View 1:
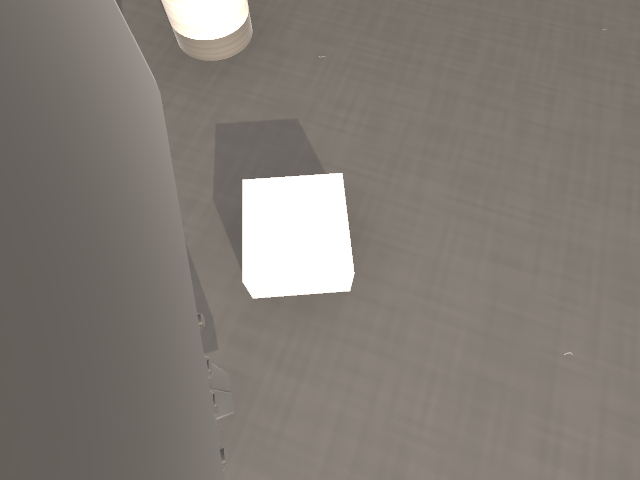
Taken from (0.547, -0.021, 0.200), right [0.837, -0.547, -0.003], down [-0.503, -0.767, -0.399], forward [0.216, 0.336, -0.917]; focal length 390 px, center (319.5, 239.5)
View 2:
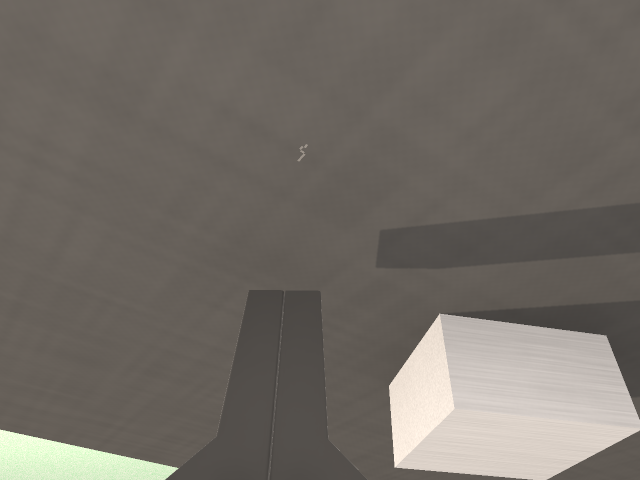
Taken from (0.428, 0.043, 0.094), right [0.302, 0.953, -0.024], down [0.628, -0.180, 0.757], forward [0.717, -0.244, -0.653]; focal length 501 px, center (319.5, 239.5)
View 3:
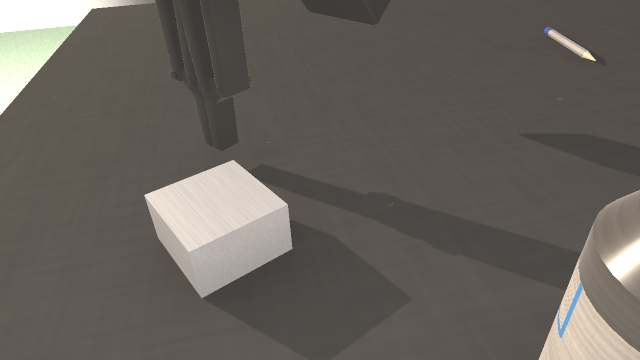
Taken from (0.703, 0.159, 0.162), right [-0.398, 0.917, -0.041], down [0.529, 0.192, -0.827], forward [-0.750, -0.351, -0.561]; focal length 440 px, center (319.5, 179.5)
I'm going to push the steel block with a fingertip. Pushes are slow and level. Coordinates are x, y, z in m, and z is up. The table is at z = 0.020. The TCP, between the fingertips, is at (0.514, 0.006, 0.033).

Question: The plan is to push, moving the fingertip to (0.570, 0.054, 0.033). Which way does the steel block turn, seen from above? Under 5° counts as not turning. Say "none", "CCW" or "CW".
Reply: CW

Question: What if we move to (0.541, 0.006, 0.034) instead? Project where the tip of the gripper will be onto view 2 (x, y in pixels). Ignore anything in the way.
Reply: (322, 365)
